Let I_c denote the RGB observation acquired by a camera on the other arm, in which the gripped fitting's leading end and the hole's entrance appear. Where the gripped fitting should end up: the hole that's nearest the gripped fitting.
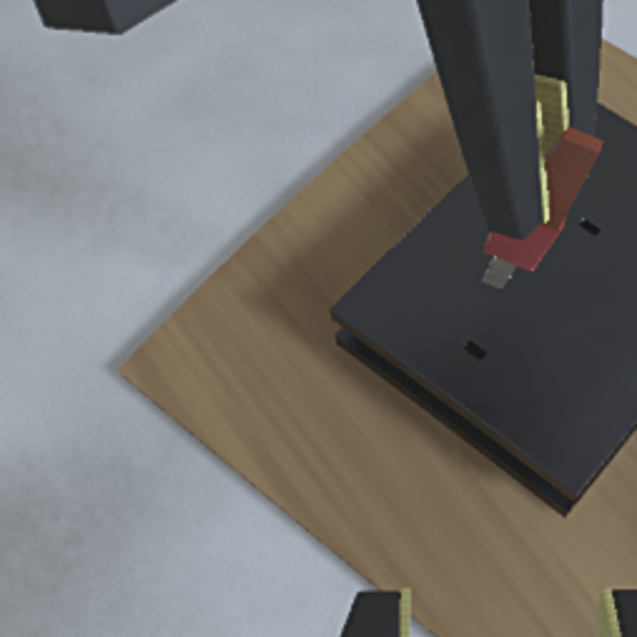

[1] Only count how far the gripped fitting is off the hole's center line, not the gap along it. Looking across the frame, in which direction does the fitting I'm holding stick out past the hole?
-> To the right.
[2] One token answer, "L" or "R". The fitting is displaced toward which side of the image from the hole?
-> R
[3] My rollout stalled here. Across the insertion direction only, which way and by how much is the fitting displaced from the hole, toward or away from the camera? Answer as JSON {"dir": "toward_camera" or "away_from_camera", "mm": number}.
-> {"dir": "away_from_camera", "mm": 1.9}
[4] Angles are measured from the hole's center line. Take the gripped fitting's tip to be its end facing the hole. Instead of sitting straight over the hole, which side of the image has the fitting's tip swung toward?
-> Left
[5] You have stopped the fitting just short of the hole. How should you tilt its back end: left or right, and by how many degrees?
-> Left, 11°
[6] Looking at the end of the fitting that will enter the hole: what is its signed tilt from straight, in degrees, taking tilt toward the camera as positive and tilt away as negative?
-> -6°
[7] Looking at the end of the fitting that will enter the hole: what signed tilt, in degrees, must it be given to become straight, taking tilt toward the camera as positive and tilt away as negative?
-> 6°
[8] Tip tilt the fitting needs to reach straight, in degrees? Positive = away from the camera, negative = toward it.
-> -6°
